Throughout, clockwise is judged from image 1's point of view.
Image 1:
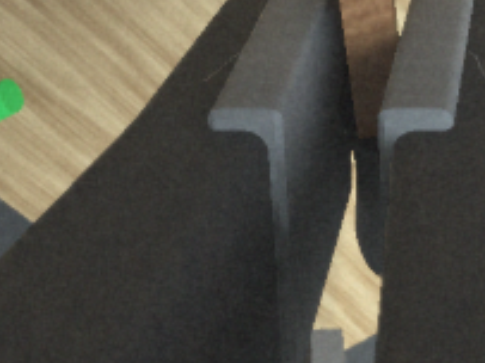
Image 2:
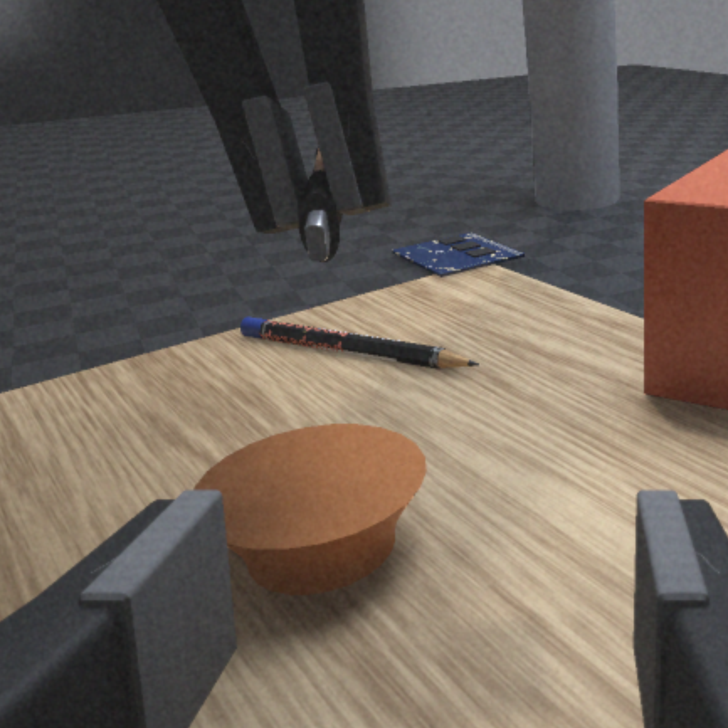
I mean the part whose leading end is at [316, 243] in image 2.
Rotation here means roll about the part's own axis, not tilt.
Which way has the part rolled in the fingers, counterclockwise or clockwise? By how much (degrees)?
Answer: Counterclockwise, 9.2°
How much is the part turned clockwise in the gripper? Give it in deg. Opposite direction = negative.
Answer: -9.2
